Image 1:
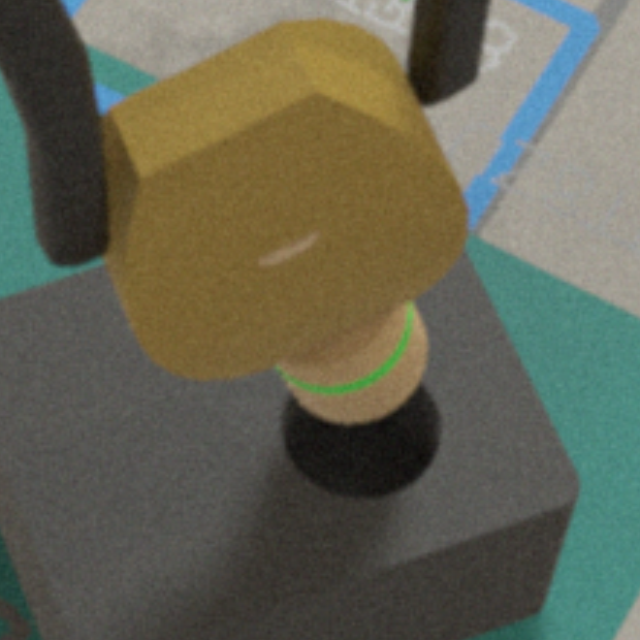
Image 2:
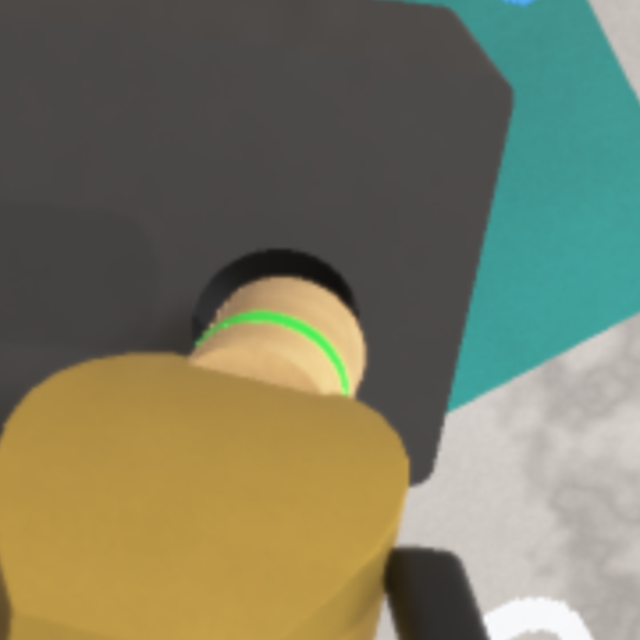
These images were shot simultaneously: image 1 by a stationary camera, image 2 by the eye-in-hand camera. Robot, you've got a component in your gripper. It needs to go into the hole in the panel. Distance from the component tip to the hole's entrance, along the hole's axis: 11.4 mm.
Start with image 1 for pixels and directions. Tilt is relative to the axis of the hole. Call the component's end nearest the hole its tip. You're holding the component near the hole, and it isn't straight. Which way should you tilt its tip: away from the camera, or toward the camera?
toward

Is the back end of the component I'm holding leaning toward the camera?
Yes.

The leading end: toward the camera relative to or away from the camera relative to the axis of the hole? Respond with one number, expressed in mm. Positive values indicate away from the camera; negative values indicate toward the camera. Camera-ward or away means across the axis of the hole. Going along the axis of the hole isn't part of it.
2.1

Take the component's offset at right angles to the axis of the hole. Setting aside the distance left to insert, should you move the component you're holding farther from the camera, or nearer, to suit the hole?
Nearer

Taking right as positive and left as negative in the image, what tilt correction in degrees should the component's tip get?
-13.1°
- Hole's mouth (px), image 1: (361, 427)
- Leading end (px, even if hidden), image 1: (355, 355)
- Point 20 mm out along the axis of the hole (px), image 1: (373, 333)
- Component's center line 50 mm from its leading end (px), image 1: (243, 155)
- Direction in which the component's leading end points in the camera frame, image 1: [0.24, 0.28, 0.93]
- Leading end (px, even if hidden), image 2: (288, 347)
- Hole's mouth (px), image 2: (275, 328)
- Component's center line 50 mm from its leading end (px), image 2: (155, 604)
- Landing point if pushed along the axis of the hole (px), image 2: (277, 304)
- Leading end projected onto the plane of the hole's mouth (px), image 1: (349, 407)

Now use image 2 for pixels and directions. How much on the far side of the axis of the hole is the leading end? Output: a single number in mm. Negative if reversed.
-2.5

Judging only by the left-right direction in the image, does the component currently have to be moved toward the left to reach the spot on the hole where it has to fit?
Yes

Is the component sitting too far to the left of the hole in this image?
No
